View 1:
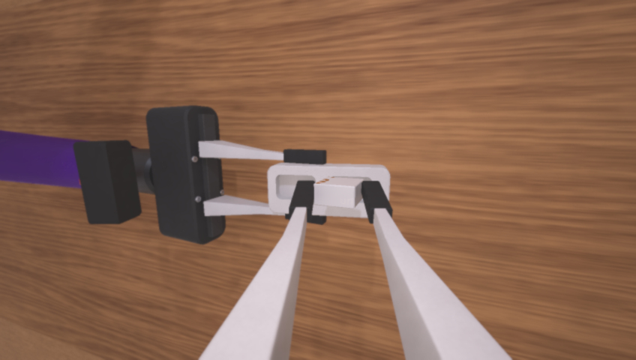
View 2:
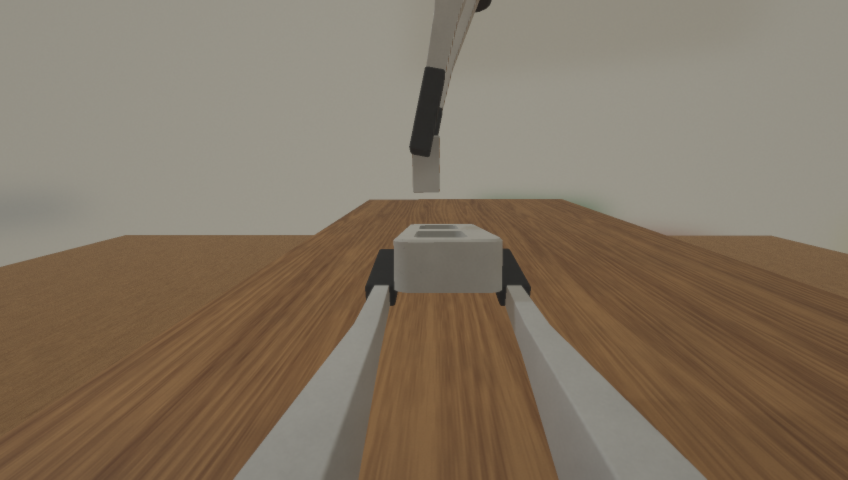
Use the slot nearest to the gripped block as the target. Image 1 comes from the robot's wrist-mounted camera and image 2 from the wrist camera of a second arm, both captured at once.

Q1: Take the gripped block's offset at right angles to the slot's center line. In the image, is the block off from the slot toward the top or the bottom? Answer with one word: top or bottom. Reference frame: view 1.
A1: top
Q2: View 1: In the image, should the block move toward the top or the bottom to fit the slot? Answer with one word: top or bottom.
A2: bottom
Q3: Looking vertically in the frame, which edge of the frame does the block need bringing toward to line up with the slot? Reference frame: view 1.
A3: The bottom edge
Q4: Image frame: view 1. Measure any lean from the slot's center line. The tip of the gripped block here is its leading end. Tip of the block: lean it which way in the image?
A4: Left
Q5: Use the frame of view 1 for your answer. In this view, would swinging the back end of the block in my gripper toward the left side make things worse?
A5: Yes
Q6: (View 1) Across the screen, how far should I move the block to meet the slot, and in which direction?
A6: 2.2 mm to the right
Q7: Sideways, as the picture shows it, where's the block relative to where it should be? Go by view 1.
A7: Too far left
